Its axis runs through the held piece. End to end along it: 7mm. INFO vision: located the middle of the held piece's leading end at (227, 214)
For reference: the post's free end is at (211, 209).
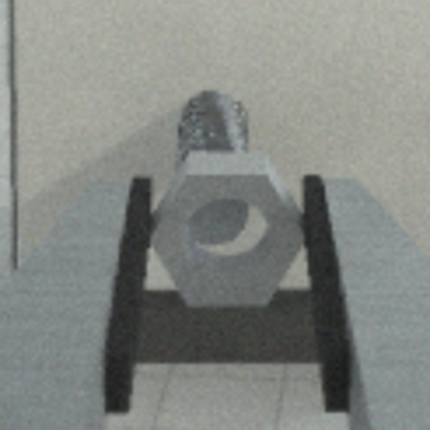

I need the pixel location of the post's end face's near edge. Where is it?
(211, 173)
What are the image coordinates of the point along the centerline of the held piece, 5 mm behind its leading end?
(227, 233)
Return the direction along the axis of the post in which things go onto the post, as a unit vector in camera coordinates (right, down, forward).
[-0.02, -0.13, 0.99]
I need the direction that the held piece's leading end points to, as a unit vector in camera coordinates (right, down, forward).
[-0.01, -0.14, 0.99]
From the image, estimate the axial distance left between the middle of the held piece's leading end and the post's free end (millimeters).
4.3 mm
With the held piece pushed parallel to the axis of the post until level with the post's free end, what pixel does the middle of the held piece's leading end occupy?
(227, 199)
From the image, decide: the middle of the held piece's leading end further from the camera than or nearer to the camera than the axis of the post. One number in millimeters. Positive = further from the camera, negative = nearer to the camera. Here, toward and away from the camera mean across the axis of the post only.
-1.1
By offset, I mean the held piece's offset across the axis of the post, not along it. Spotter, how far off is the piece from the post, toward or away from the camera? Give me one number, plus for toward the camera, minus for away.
+1.1 mm
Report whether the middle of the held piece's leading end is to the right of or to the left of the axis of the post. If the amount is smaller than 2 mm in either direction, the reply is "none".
none
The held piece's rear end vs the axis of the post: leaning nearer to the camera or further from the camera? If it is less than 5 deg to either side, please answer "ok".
ok
